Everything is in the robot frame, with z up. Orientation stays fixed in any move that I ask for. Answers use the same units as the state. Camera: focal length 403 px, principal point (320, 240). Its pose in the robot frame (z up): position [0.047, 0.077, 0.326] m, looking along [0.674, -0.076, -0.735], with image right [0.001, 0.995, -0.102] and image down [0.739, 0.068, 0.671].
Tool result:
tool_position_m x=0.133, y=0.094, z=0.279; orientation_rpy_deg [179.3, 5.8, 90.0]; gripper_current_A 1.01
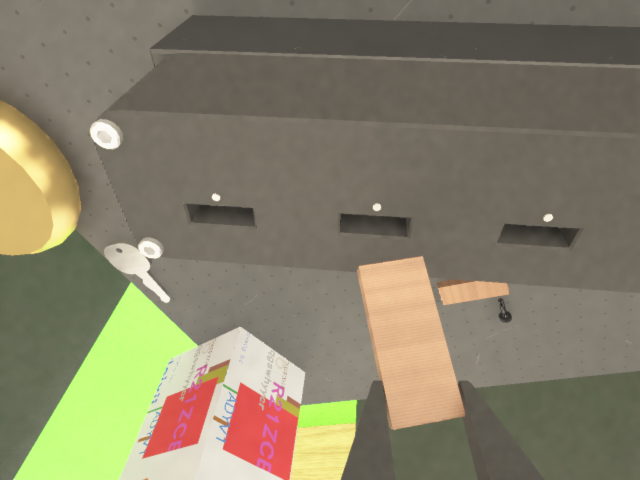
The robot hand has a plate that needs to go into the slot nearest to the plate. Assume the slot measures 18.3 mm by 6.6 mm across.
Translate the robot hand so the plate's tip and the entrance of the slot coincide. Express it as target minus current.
x=-0.003, y=-0.004, z=-0.010
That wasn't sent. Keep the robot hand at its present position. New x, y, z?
x=0.133, y=0.094, z=0.279
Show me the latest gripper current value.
1.01 A
